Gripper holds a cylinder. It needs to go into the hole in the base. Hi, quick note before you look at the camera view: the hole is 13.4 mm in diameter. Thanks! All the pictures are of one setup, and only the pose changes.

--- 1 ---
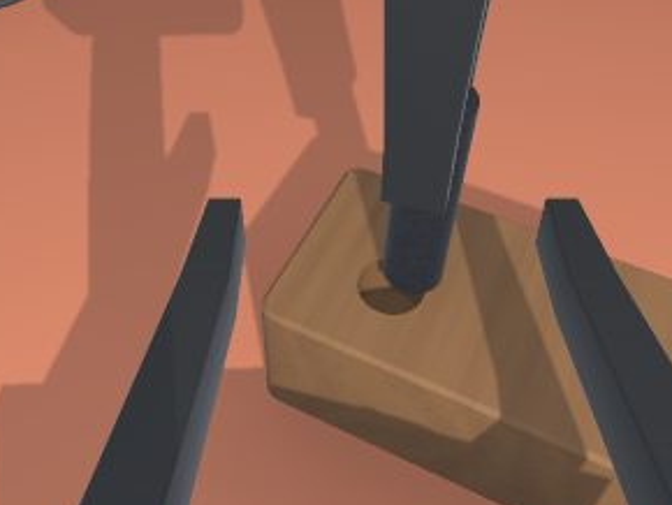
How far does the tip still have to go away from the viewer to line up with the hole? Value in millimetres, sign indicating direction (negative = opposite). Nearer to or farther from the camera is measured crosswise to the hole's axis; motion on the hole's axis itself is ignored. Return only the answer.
-4.5
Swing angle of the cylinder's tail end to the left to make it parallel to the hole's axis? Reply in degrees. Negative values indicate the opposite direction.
0
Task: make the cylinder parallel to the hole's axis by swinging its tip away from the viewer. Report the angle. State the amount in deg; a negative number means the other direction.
0
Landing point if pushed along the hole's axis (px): [412, 270]
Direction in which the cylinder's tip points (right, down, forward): [-0.03, 0.70, 0.71]

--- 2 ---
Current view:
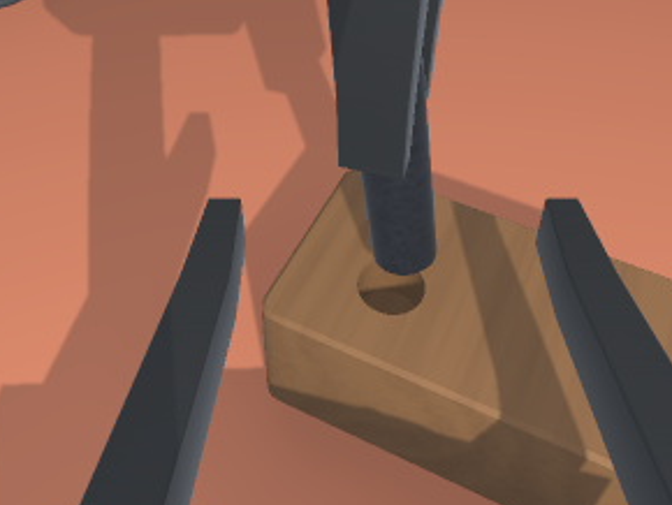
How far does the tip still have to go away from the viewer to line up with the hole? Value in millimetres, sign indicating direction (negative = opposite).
-3.2
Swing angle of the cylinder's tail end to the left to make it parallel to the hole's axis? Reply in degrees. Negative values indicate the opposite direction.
-10
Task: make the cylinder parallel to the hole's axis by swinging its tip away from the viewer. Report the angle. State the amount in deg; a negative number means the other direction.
3
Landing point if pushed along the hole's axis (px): [401, 273]
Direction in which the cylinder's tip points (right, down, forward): [0.13, 0.75, 0.65]

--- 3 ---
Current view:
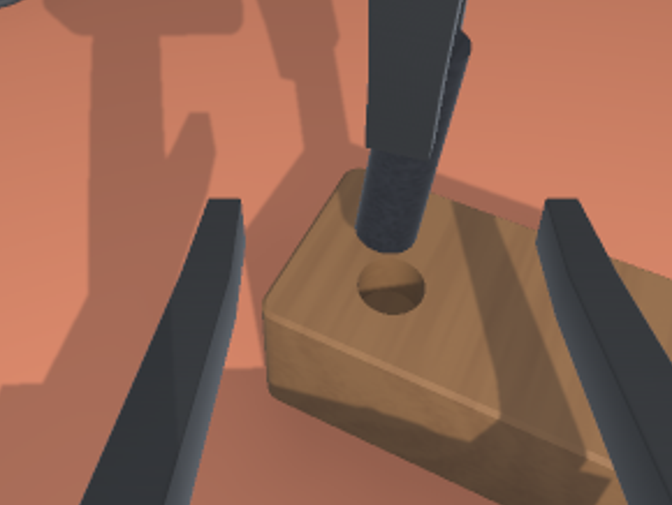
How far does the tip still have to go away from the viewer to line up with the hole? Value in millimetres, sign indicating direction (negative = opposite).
-7.0
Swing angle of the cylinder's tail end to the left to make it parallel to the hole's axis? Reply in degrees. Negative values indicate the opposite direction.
5
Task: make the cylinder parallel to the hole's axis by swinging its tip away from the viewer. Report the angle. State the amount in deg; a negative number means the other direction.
2
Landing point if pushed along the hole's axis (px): [383, 255]
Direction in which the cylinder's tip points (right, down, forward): [-0.12, 0.72, 0.69]

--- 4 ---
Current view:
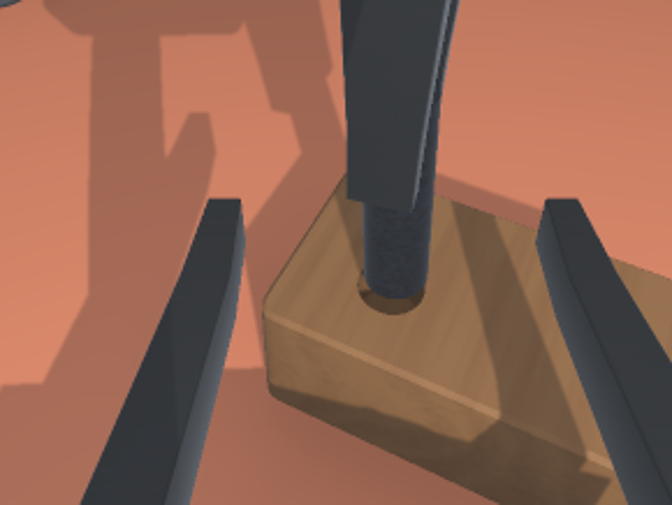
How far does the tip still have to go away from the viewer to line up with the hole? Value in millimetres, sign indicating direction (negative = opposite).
0.1
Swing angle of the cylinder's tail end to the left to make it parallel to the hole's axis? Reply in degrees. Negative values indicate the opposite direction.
-4
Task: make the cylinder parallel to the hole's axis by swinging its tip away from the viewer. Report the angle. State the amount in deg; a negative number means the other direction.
1
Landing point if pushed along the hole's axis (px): [393, 286]
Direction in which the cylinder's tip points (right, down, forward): [0.03, 0.73, 0.69]
